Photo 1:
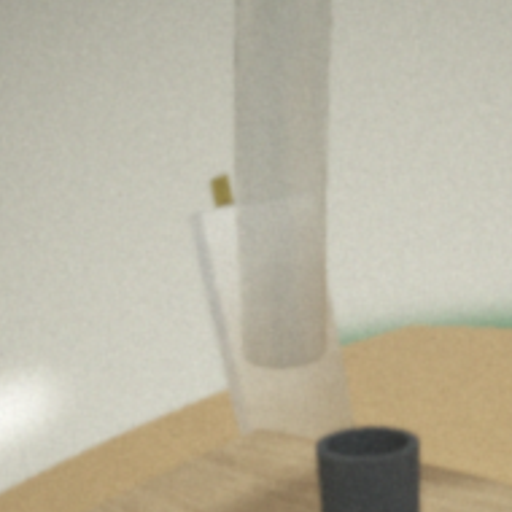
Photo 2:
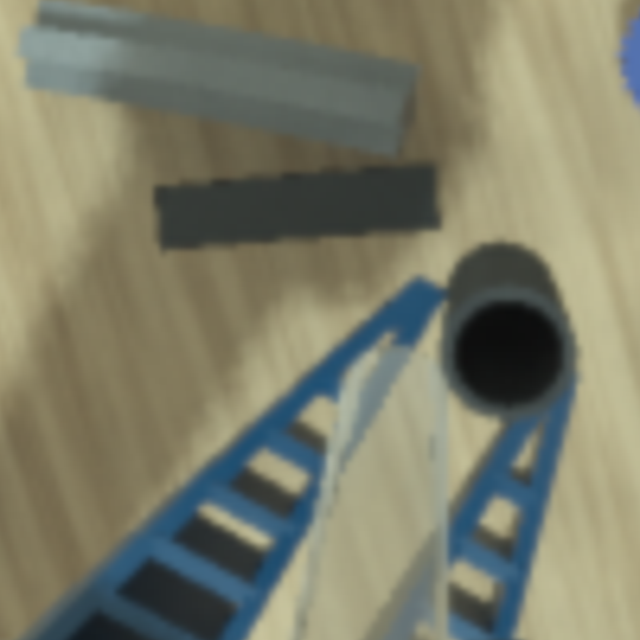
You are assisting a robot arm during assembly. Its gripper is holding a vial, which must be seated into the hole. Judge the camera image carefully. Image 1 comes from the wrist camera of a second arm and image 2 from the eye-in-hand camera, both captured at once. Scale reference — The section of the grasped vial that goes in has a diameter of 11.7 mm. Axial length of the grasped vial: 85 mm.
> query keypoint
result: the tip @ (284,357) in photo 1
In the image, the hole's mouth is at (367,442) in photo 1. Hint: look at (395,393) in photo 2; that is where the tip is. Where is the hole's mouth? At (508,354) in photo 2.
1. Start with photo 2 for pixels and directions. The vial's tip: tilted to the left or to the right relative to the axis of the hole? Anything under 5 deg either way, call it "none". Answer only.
none

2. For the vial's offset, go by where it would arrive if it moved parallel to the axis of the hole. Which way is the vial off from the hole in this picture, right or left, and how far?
Left, 13 mm

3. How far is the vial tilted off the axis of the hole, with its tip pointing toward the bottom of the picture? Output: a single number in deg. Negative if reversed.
-6

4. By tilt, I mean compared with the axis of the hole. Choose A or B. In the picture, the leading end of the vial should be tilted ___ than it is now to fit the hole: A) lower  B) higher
A

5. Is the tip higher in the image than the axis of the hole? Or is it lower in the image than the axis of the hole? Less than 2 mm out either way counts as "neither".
neither

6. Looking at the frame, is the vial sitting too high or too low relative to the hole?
Too low
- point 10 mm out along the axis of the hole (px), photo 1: (364,380)
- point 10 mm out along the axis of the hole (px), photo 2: (510,371)
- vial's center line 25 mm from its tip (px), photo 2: (385,482)
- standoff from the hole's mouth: 16 mm
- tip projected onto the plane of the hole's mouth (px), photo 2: (401,364)
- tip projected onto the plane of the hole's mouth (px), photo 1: (295,461)

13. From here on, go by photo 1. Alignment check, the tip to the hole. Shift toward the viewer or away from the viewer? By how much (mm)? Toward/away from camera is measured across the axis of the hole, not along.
away, 6 mm
